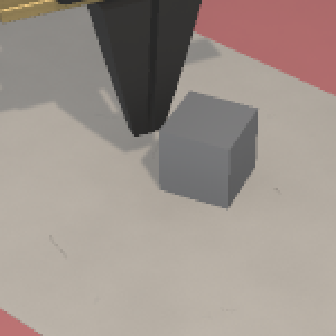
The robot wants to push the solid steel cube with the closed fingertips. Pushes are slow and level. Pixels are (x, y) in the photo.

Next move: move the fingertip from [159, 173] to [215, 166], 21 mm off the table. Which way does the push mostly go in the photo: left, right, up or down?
right

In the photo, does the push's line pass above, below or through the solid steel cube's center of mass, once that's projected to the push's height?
Below it

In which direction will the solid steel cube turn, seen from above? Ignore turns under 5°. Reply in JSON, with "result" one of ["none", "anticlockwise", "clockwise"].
{"result": "anticlockwise"}
